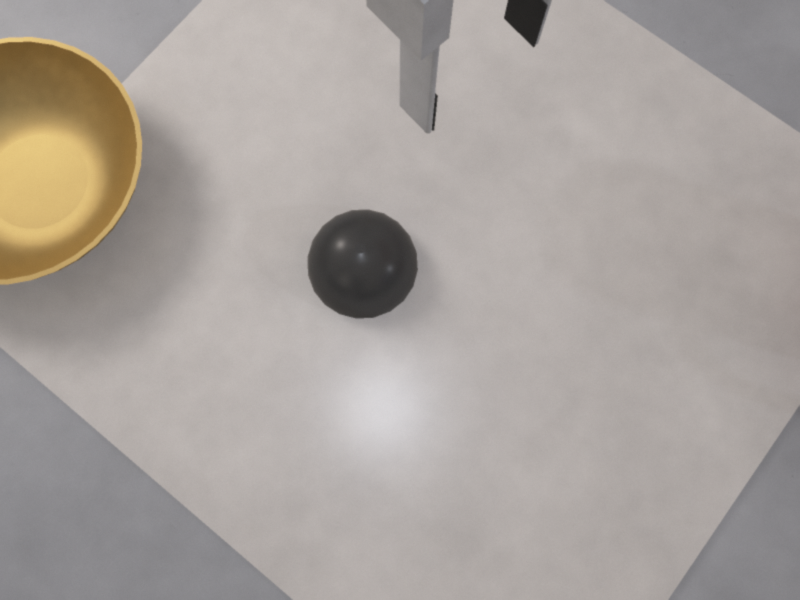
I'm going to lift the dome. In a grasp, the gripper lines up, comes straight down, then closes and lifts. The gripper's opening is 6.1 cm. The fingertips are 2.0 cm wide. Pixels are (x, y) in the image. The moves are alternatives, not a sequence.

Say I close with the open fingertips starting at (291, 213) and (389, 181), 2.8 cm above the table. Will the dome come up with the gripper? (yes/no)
no

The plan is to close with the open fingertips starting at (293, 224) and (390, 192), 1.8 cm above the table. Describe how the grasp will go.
It slips out as the fingers close.
